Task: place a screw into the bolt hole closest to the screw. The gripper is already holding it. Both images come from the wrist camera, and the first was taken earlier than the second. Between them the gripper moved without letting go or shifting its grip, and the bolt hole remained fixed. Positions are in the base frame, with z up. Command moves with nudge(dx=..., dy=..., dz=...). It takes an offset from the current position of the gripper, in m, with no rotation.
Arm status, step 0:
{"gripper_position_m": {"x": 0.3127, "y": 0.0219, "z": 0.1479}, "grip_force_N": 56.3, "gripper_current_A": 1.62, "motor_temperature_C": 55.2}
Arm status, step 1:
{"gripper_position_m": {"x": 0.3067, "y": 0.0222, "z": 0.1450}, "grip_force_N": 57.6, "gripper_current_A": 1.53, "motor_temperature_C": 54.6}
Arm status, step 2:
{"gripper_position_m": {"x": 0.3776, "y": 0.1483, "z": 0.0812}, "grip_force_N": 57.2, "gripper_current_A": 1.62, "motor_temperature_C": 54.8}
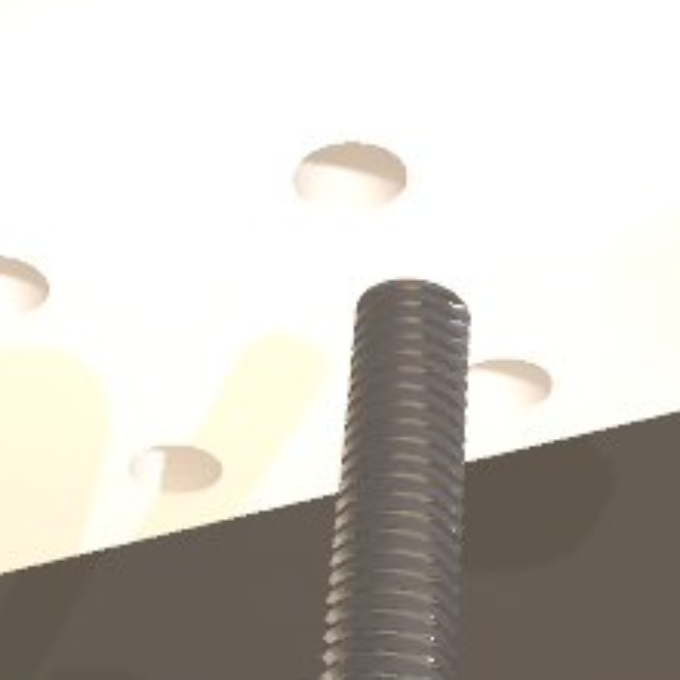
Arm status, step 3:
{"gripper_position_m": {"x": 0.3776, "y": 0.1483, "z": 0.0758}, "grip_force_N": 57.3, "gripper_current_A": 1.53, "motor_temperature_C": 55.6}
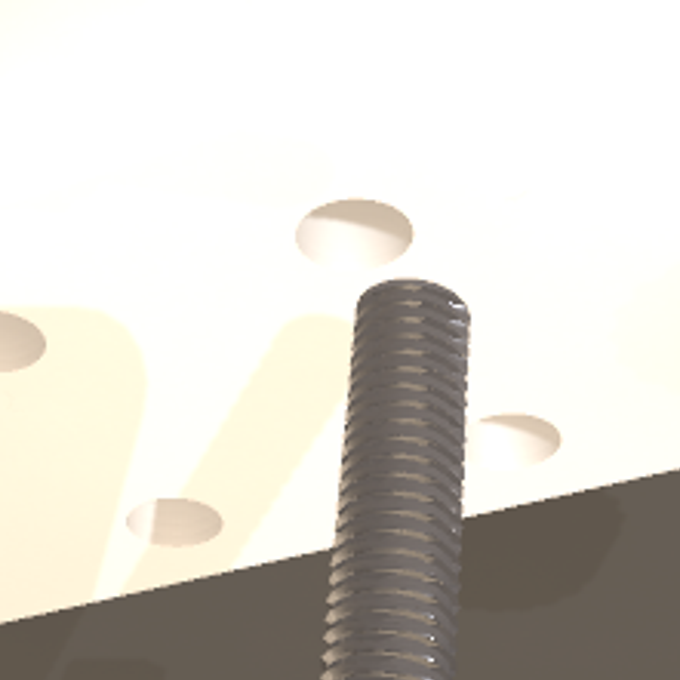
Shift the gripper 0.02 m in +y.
nudge(dx=0.0000, dy=0.0200, dz=0.0000)

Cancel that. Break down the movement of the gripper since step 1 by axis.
{"x": 0.0709, "y": 0.1261, "z": -0.0692}

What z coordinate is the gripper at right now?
0.0758 m

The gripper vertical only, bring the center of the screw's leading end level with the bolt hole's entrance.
nudge(dx=0.0000, dy=0.0000, dz=-0.0103)
